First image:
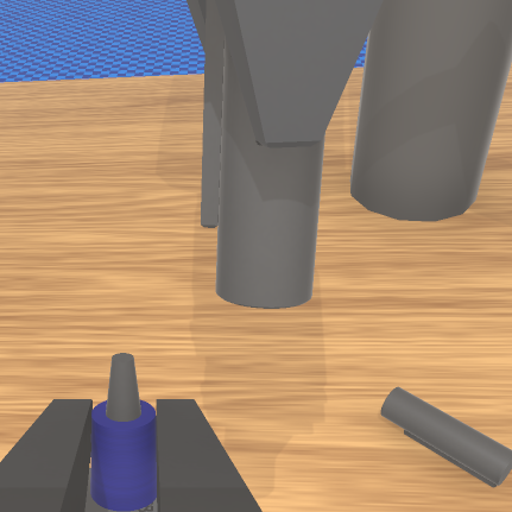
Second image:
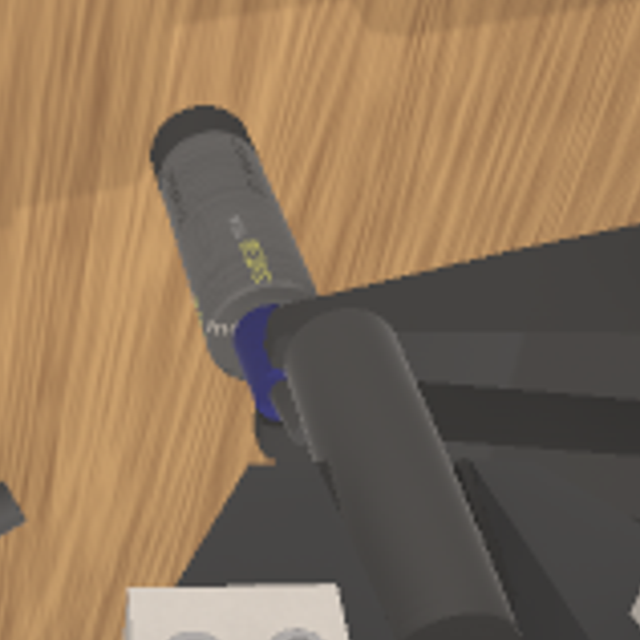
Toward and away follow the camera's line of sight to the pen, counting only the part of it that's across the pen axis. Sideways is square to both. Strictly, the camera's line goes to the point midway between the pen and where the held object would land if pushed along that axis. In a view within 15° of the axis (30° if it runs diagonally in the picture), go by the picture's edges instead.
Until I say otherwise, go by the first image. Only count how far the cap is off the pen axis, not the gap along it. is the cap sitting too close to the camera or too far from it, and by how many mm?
too far from the camera, 2.0 mm
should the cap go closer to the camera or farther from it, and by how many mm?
closer to the camera, 2.0 mm
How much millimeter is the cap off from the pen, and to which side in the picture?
20.7 mm to the right
